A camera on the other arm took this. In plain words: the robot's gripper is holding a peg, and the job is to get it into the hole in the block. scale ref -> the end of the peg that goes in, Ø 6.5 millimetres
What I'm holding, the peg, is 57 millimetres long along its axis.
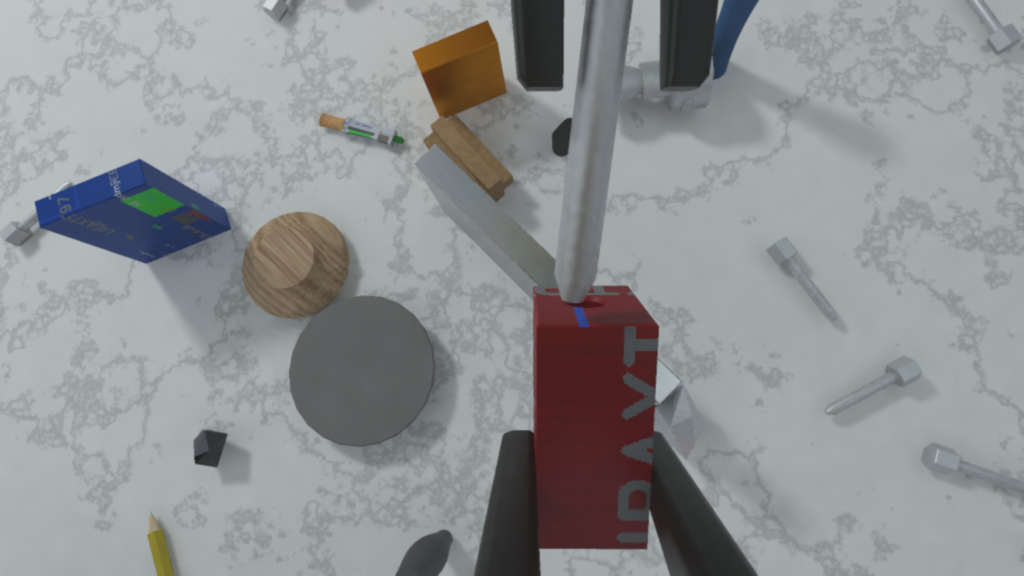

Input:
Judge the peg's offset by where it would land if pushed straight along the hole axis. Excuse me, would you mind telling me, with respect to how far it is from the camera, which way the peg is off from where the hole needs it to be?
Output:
Too near the camera

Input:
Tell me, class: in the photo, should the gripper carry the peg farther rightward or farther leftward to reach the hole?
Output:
It should carry it farther rightward.

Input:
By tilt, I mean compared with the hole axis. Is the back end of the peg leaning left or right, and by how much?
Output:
Right, 6°

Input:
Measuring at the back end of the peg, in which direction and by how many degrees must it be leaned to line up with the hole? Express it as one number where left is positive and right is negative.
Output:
+6°
